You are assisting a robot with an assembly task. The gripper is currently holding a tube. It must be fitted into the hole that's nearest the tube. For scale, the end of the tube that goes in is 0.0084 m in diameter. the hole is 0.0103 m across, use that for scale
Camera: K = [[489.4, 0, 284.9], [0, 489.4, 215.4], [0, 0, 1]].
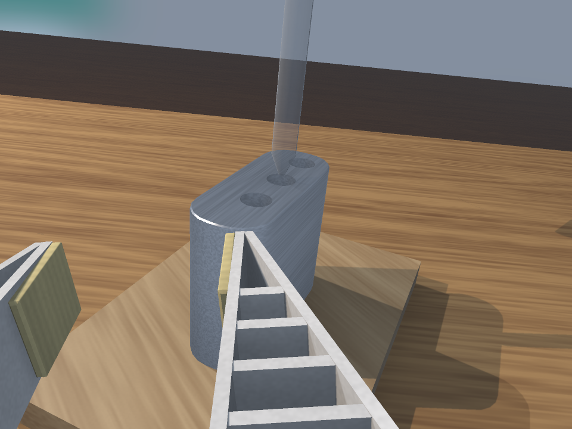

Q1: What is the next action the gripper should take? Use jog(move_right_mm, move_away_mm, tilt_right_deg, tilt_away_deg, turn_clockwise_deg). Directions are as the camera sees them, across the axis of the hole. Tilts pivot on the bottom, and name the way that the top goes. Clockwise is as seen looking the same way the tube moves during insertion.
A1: jog(0.0, -0.1, 0, 0, 0)
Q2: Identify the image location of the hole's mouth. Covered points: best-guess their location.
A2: [281, 179]
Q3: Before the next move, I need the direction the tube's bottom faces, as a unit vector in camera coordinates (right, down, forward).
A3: [-0.10, 0.88, 0.46]
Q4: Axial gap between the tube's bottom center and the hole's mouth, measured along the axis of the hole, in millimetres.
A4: 2 mm
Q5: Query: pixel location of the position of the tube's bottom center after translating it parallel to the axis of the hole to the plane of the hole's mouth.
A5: [281, 179]
